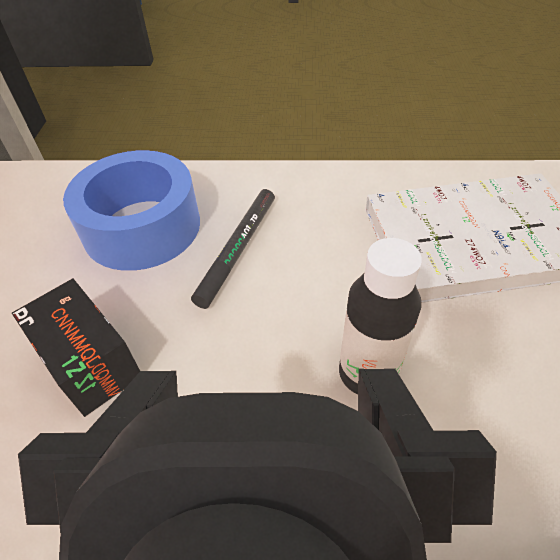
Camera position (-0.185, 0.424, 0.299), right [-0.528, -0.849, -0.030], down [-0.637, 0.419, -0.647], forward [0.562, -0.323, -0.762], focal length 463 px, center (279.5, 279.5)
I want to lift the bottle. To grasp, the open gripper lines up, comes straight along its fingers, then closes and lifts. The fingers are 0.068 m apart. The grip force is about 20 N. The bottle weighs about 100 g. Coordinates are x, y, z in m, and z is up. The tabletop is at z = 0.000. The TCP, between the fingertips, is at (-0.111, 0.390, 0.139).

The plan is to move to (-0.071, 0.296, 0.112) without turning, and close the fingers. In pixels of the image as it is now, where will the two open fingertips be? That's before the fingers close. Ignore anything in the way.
(317, 270) and (445, 268)

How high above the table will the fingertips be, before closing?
0.112 m

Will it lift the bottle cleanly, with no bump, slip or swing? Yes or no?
Yes

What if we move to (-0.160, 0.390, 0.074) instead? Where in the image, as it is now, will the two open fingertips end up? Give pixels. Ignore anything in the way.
(254, 550) and (415, 550)

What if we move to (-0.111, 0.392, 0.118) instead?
(182, 418) and (347, 417)

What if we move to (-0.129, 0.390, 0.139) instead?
(198, 429) and (389, 428)

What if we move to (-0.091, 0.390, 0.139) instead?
(158, 354) and (327, 353)
